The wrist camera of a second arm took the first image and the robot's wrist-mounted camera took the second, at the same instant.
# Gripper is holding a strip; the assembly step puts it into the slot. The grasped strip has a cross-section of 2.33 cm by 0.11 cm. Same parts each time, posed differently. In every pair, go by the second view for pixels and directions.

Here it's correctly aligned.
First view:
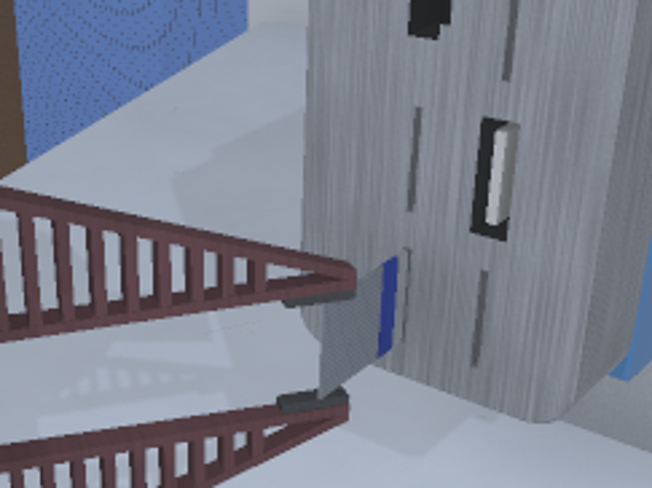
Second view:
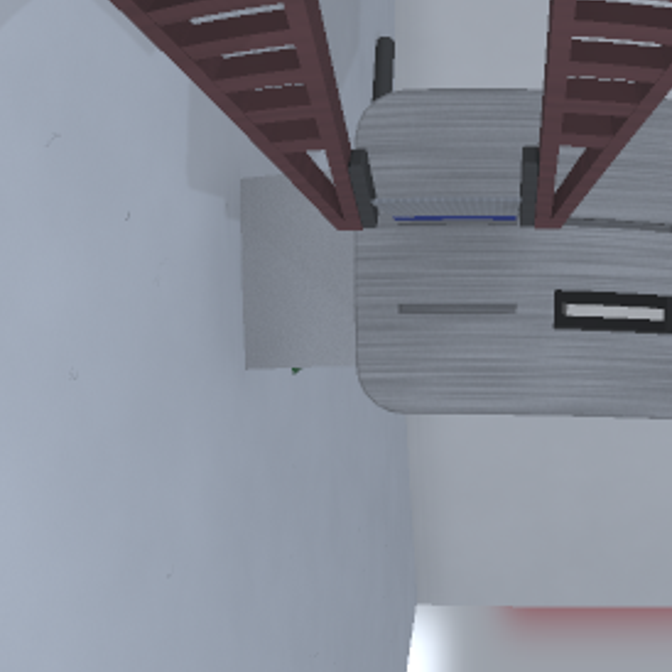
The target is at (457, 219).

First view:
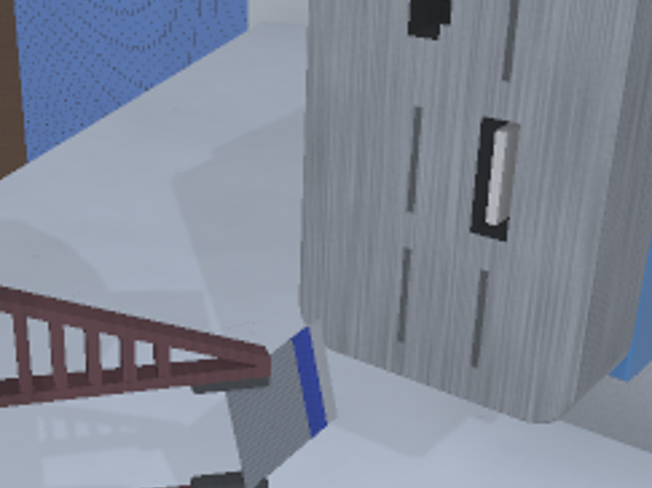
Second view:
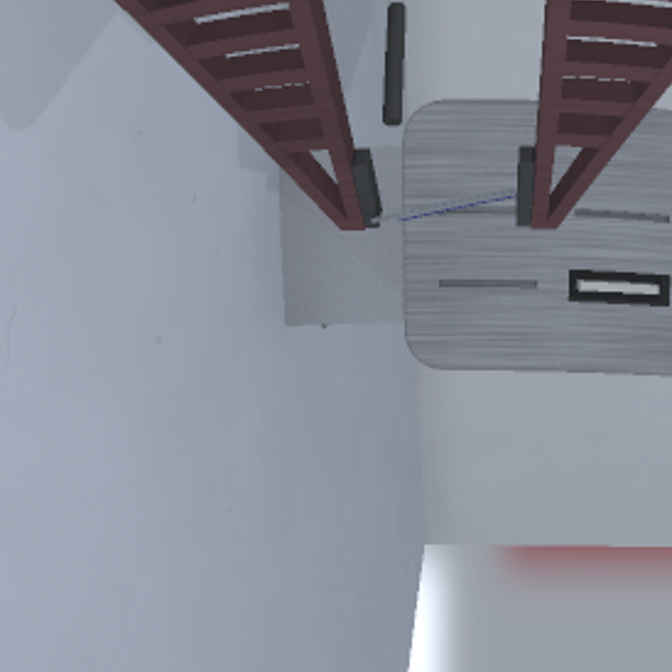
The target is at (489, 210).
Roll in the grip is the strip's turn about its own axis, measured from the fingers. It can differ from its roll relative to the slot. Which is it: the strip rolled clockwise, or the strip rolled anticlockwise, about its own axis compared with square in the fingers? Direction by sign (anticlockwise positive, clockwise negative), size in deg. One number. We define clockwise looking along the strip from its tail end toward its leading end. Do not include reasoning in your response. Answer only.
11.9

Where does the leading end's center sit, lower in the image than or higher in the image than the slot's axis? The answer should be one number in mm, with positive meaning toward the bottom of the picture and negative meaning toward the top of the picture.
-0.2

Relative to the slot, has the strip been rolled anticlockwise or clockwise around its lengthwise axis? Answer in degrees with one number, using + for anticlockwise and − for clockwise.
11.9

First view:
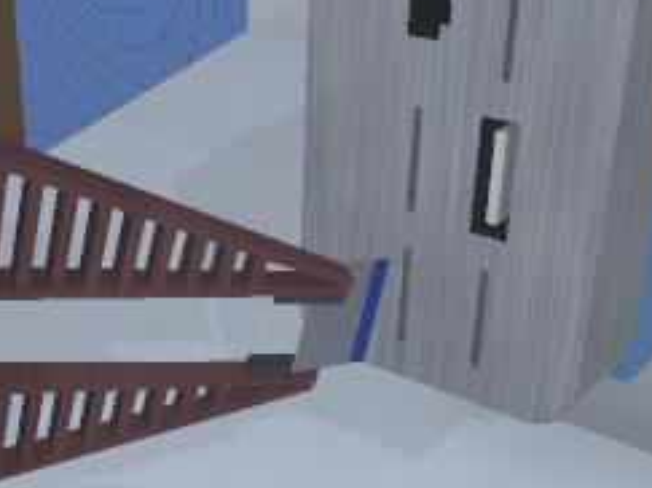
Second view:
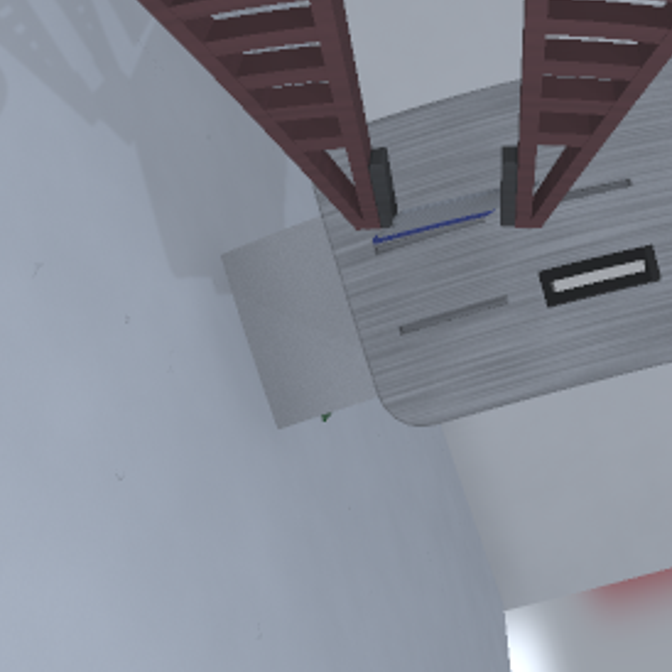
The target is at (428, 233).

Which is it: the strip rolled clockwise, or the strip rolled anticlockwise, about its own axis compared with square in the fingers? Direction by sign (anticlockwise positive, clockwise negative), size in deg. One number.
16.8

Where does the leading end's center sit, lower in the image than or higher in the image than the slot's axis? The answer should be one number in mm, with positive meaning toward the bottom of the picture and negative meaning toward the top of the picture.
0.0

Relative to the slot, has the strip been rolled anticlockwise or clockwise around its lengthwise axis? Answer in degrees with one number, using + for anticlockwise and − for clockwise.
-0.6

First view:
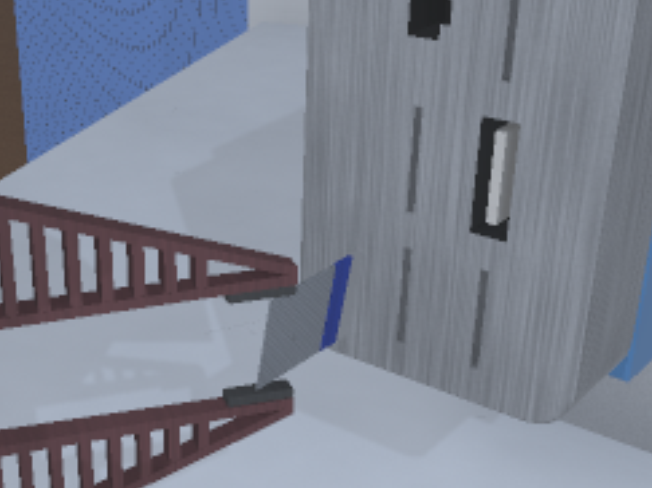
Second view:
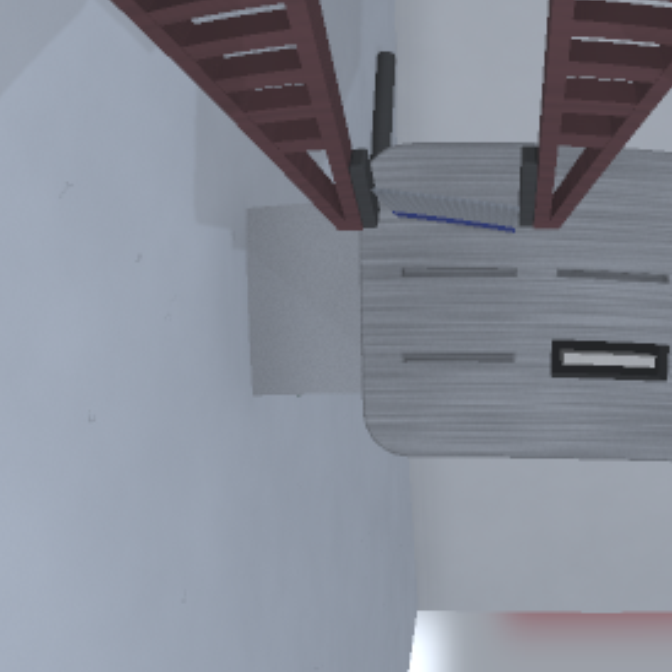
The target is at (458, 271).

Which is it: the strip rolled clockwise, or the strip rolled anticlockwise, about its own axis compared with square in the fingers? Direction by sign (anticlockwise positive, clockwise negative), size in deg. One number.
-8.4

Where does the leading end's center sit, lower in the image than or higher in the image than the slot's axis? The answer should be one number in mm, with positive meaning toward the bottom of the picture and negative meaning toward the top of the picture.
-9.8

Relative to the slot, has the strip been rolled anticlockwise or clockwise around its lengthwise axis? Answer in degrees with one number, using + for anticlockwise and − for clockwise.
-8.4

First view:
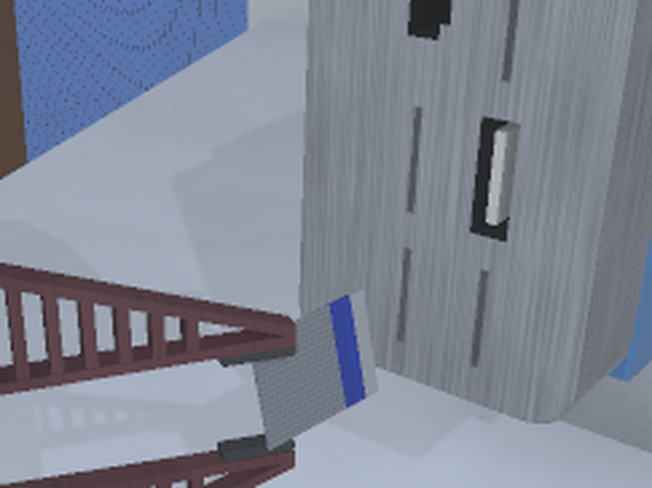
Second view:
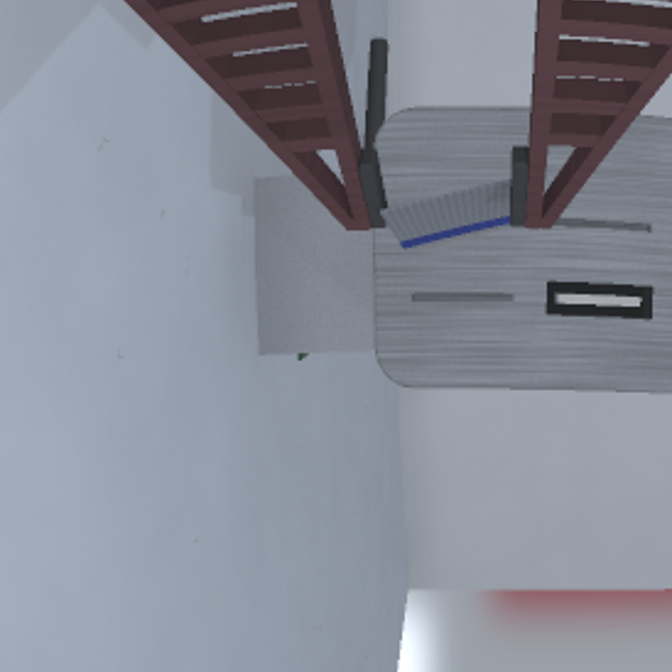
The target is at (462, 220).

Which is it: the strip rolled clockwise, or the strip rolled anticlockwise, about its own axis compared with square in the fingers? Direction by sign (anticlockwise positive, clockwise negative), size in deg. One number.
14.1

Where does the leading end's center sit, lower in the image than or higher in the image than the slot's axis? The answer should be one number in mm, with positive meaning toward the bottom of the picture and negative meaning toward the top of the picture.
5.3

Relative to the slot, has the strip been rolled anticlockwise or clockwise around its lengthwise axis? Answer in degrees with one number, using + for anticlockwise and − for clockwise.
14.0
